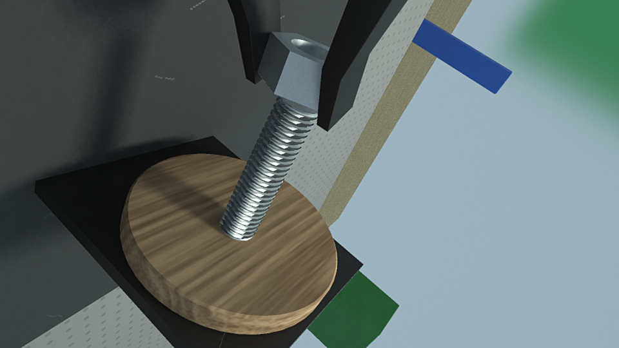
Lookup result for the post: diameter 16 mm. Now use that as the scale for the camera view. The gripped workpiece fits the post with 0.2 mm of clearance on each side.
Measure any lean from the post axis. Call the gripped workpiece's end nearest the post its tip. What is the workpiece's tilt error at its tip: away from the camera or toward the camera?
The tip is off by 2° toward the camera.
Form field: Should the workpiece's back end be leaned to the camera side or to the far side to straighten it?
The back end should be leaned 2° to the camera side.
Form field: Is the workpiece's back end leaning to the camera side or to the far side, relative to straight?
The back end leans 2° to the far side.
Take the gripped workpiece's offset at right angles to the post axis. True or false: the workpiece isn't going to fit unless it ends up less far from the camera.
False
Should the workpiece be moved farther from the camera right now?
Yes
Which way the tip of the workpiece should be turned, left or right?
It should be turned to the left.
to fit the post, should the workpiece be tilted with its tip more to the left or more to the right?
left
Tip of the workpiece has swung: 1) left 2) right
2
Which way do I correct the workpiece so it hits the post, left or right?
right
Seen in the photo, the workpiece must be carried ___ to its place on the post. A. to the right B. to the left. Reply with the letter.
A
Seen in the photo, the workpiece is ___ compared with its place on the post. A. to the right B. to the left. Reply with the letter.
B
